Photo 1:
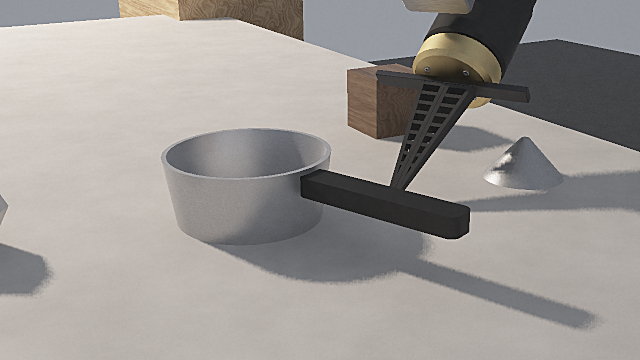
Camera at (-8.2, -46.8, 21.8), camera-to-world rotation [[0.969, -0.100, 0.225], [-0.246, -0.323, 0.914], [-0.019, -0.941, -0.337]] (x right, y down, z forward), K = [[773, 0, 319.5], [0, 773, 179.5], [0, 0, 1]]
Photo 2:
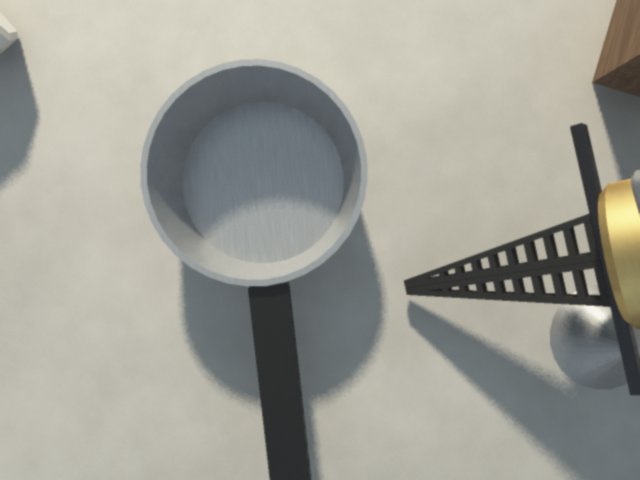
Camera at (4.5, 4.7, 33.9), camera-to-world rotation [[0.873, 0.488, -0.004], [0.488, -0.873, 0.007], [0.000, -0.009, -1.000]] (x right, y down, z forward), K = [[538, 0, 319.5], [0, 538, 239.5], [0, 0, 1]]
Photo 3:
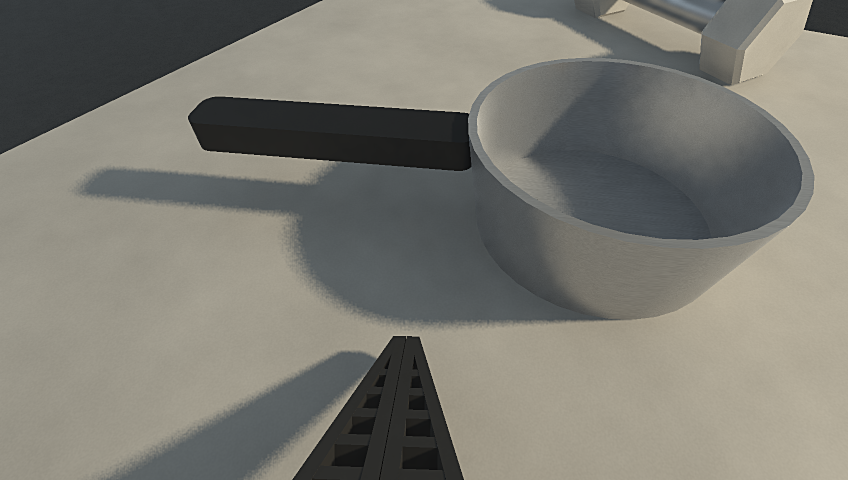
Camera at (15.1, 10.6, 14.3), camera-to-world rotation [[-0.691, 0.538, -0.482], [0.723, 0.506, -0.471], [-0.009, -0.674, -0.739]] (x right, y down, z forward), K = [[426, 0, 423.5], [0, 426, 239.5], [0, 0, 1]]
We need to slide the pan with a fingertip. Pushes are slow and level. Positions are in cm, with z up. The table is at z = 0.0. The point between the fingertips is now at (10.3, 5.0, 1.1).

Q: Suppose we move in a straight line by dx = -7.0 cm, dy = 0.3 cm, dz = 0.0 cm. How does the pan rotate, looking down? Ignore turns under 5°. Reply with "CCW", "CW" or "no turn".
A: no turn

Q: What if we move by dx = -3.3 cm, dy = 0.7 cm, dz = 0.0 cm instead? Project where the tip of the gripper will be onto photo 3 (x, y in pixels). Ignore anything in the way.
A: (483, 296)
